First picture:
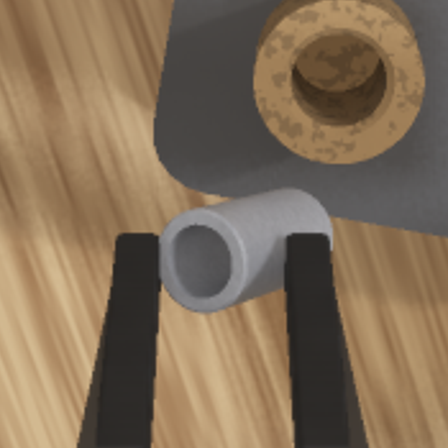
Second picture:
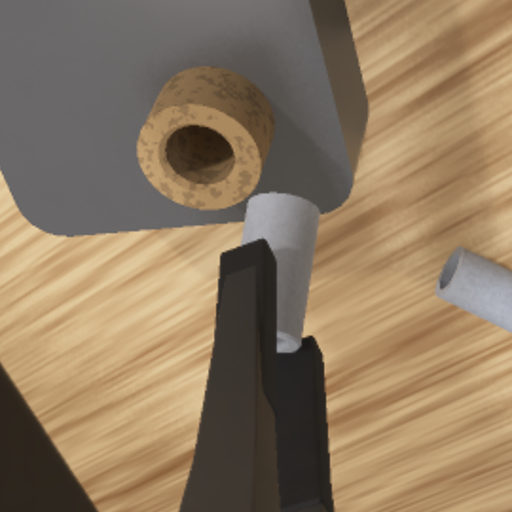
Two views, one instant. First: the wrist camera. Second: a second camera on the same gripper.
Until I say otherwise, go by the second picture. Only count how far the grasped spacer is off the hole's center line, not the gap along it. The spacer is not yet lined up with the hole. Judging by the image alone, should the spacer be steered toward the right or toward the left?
Toward the left
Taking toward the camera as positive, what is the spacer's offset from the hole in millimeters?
6 mm
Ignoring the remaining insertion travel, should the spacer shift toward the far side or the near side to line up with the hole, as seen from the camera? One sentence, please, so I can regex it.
It should shift toward the far side.
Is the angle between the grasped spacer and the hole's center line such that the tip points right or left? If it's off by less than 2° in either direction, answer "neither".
Left
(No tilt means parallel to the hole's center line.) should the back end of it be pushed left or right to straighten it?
left
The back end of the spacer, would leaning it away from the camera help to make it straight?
No
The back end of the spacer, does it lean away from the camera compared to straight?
Yes
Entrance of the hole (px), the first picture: [338, 82]
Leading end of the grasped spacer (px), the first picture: [290, 235]
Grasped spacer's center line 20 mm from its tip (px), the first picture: [210, 258]
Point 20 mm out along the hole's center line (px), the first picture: [341, 126]
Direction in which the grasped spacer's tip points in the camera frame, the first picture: [0.48, -0.06, 0.87]
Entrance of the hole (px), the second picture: [198, 158]
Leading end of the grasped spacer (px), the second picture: [283, 208]
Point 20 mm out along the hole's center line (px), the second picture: [168, 229]
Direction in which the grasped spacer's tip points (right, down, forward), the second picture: [0.15, -0.90, 0.42]
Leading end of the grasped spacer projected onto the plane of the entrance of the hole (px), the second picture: [297, 163]
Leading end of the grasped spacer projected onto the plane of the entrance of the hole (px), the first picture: [291, 201]
